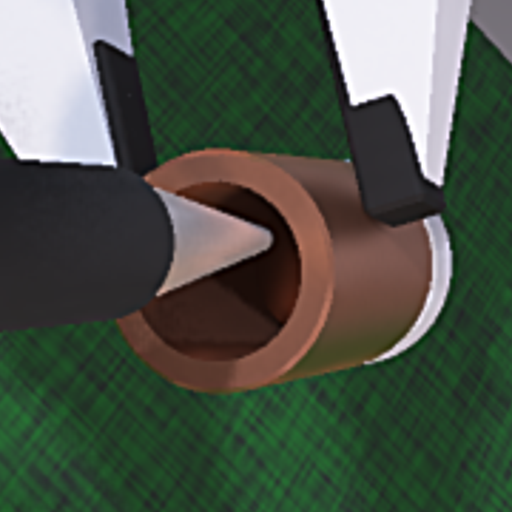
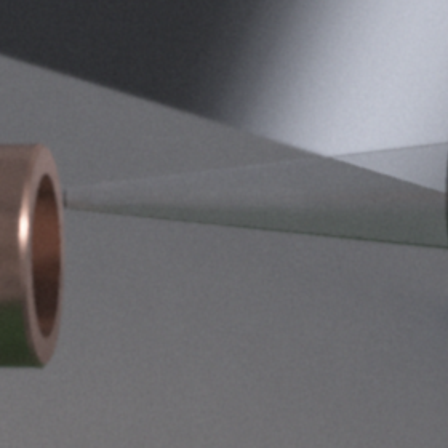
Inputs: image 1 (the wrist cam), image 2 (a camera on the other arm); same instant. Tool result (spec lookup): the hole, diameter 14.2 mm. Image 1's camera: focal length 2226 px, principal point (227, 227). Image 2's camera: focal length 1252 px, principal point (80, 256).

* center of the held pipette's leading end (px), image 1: (260, 239)
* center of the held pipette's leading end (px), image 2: (64, 198)
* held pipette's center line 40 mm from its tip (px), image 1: (55, 243)

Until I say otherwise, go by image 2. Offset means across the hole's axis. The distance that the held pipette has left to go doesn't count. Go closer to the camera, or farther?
Farther.
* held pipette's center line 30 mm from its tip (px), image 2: (430, 195)

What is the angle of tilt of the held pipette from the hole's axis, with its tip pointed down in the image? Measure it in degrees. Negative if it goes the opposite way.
0
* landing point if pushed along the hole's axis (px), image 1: (267, 239)
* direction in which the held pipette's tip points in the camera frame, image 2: [-0.99, 0.00, 0.15]
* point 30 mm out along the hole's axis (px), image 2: (406, 256)
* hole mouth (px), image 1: (215, 271)
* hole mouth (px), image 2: (46, 256)
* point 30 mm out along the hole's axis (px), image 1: (65, 280)
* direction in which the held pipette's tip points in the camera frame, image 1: [0.32, 0.00, 0.95]

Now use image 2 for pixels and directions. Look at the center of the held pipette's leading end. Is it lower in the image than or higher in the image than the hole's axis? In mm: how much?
higher, 4.9 mm
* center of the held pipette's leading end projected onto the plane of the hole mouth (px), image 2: (44, 198)

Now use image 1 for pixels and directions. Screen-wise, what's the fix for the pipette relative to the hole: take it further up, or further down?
Take it further down on the screen.

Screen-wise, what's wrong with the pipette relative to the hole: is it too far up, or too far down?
It's too far up on the screen.
